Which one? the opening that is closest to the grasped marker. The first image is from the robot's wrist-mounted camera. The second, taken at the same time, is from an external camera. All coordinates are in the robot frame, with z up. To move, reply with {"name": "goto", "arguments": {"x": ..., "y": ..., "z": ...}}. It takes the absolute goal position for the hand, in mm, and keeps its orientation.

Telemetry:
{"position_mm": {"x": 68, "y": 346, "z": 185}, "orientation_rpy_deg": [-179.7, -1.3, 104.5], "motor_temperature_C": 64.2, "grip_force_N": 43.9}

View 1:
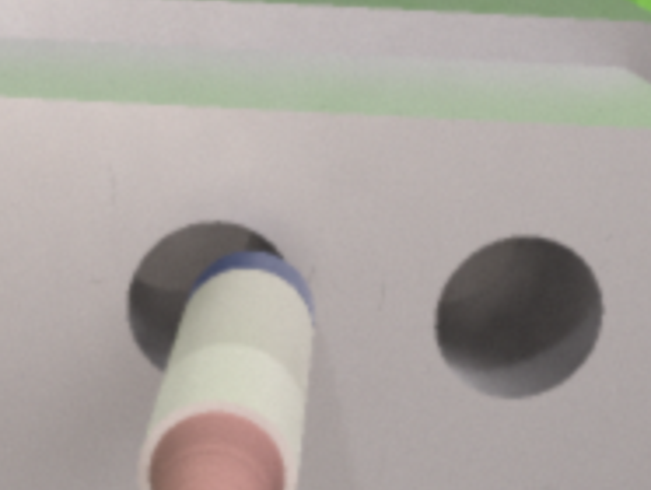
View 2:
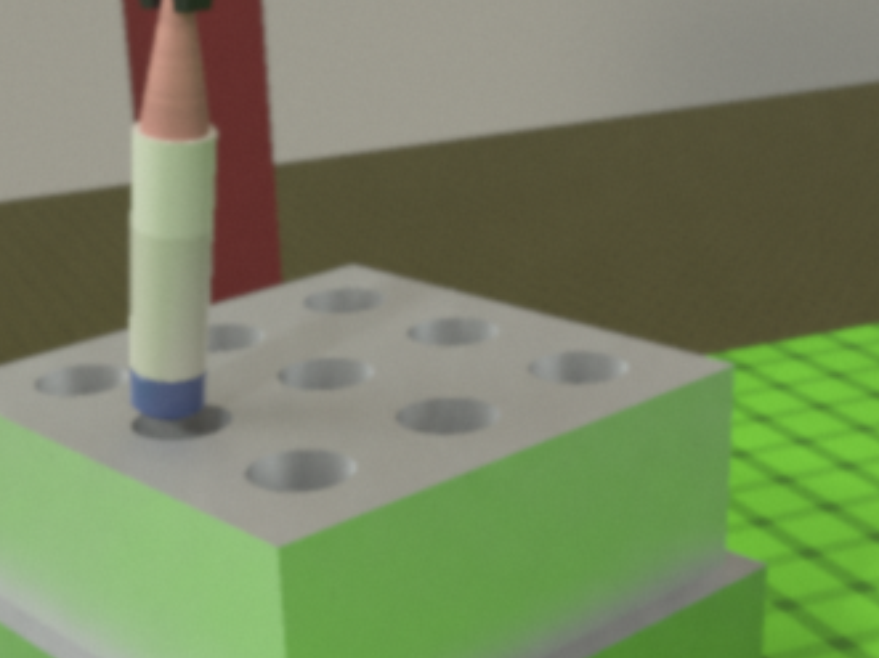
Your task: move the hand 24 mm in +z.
{"name": "goto", "arguments": {"x": 68, "y": 346, "z": 209}}
